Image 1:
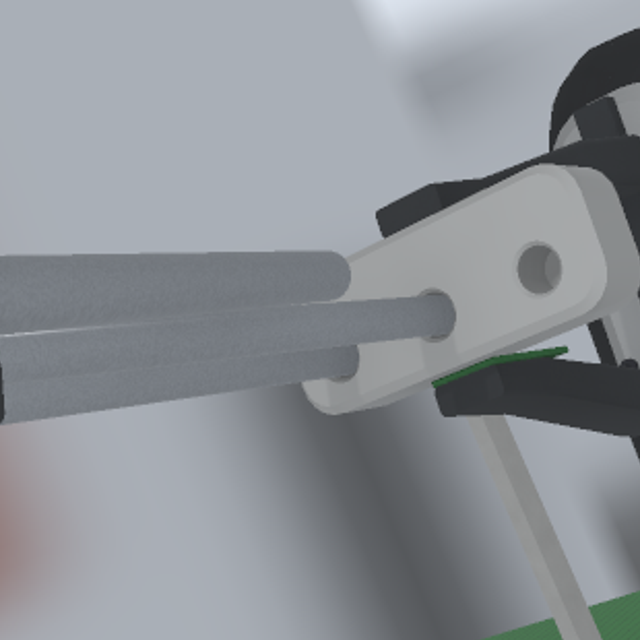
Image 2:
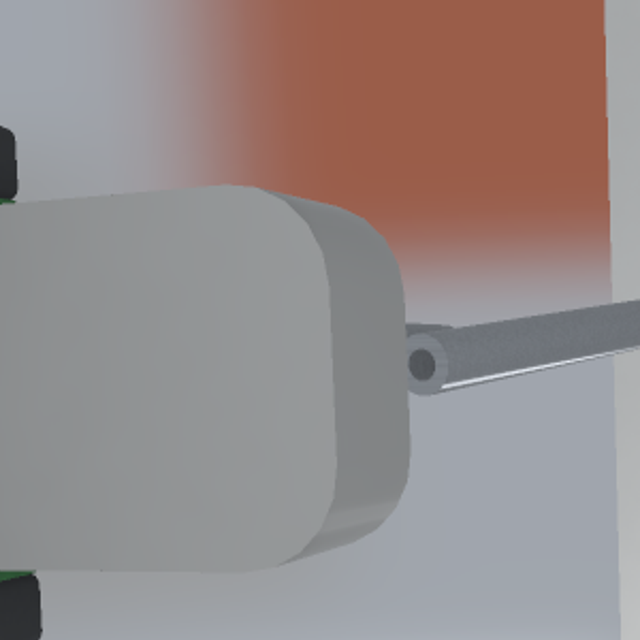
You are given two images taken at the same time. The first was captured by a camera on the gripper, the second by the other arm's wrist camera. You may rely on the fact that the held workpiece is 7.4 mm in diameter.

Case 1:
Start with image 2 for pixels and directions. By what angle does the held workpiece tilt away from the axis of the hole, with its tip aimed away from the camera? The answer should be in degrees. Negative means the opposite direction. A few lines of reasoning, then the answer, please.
Tip at [422, 365]
50 mm back along its center line: [613, 329]
If it were straight, that would be at [539, 362]
The difference has a component of 75.7 px nearer to the camera
At about 6.55 px/mm, that's 75.7 / 6.55 = 11.6 mm
Its rear end leans asin(11.6 / 50) = 13° that way, so its tip points further from the camera
Answer: +13

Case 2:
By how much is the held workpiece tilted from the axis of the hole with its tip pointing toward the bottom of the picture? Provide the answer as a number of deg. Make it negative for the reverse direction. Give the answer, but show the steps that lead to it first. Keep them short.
Tip at [422, 365]
50 mm back along its center line: [613, 329]
If it were straight, that would be at [539, 362]
The difference has a component of 33.0 px toward the top of the picture
At about 6.76 px/mm, that's 33.0 / 6.76 = 4.9 mm
Its rear end leans asin(4.9 / 50) = 6° that way, so its tip points toward the bottom of the picture
Answer: +6

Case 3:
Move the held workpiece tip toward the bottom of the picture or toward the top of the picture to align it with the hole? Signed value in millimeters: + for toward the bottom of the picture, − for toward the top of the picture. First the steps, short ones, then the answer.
Tip at [422, 365], hole at [277, 333]
Gap along the axis ≈ 50.5 mm
Pushed straight in, it lands at [209, 370]
Its miss has a component of 36.3 px toward the bottom of the picture
Scale that way ≈ 12.05 px/mm
Offset = 36.3 / 12.05 = 3.0 mm
Answer: -3.0

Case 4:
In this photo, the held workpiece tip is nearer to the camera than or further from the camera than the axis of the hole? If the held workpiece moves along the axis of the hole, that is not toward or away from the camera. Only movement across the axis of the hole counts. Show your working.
Image 2: tip at [422, 365], hole at [277, 333]
Image 1: tip at [327, 275], hole at [536, 269]
Let g be the gap along the axis, d the offset away from image 2's camera, and s the offset downward in image 2
s ≈ 3.0 mm
In image 2 it looks 16.9 mm out along the axis: 0.45 g - 0.9 d + 0.03 s = 16.9
In image 1 it looks 30.4 mm out along the axis: 0.48 g + 0.82 d + 0.32 s = 30.4
Solving: g = 50.3 mm, d = 6.5 mm
Answer: Further
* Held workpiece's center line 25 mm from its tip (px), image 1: [252, 280]
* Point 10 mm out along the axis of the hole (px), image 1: [508, 271]
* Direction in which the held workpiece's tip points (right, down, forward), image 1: [0.32, -0.05, 0.95]
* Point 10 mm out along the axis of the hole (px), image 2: [327, 335]
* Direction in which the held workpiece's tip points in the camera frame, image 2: [-0.53, 0.15, -0.83]
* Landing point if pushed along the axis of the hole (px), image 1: [501, 268]
